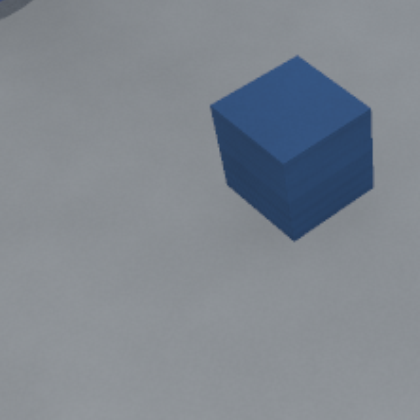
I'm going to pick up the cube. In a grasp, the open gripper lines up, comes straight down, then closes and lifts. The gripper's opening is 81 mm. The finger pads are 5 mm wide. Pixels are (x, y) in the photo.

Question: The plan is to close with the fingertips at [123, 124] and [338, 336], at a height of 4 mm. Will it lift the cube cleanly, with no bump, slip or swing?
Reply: No.
